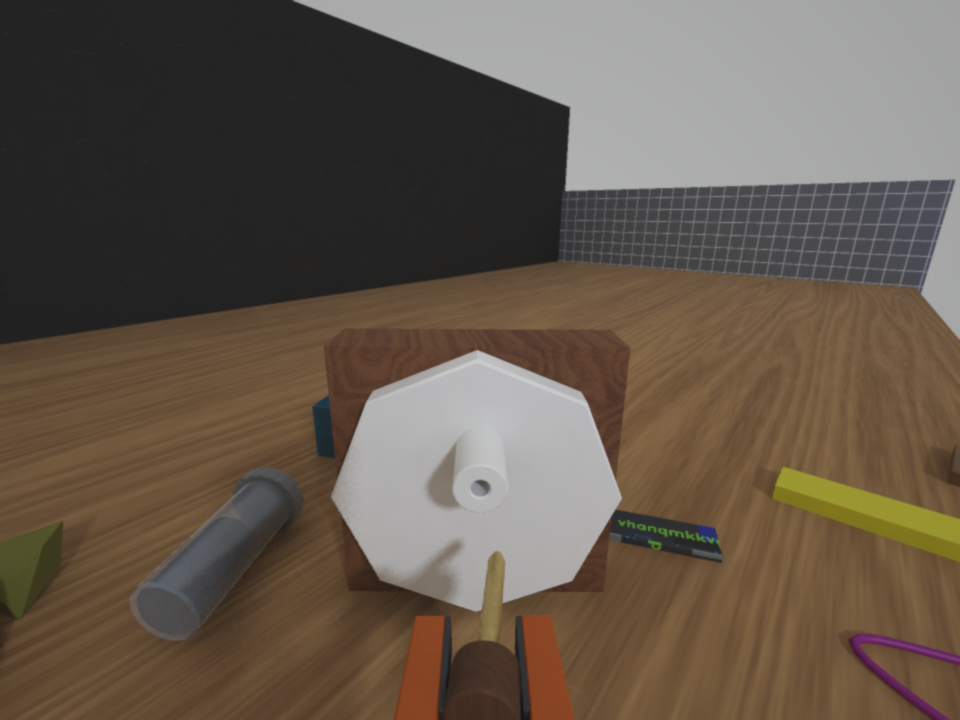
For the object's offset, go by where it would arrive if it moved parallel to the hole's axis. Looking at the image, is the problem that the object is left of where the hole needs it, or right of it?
It's right of it.
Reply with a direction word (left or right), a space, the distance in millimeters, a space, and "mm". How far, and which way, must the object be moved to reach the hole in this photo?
left 4.5 mm
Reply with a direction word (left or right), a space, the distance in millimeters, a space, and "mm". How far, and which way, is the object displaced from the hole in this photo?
right 4.5 mm
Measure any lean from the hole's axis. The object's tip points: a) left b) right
b
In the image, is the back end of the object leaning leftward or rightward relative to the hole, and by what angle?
Leftward, 5°
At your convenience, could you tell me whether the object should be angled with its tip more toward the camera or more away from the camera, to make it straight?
Toward
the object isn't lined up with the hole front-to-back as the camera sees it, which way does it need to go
forward, toward the camera
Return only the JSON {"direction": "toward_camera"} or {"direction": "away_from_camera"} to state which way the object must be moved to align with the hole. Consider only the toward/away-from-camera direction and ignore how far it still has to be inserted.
{"direction": "toward_camera"}
